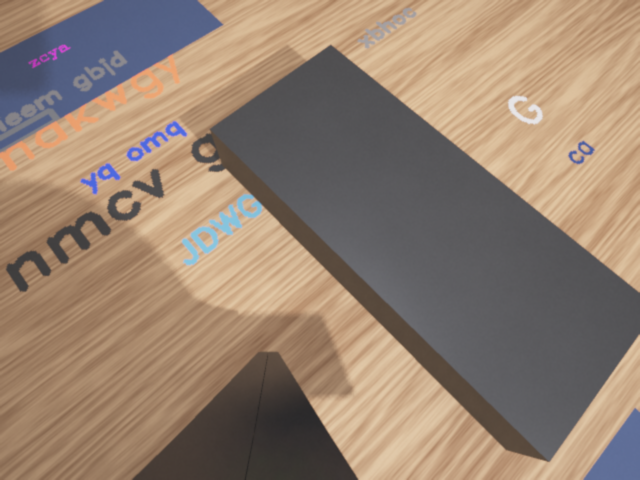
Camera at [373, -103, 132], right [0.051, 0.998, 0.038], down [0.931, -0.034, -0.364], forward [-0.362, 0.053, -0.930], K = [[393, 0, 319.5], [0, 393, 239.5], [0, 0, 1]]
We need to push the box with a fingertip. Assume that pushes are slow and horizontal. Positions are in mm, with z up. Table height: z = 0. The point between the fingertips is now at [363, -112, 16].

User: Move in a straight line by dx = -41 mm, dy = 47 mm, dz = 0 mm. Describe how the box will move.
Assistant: It slides along with almost no turn.
